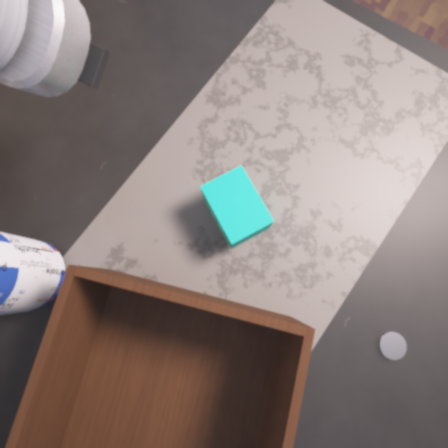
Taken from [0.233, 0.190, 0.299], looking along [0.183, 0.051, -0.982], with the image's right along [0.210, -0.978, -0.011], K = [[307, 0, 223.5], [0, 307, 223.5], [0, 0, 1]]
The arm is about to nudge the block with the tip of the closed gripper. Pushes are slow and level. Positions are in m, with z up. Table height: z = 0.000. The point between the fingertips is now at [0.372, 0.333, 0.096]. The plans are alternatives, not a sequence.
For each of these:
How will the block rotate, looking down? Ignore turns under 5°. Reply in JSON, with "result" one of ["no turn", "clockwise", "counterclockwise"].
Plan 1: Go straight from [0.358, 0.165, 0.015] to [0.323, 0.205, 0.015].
{"result": "counterclockwise"}
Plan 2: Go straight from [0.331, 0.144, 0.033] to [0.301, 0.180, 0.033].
{"result": "clockwise"}
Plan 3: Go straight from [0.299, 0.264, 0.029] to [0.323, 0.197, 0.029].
{"result": "clockwise"}
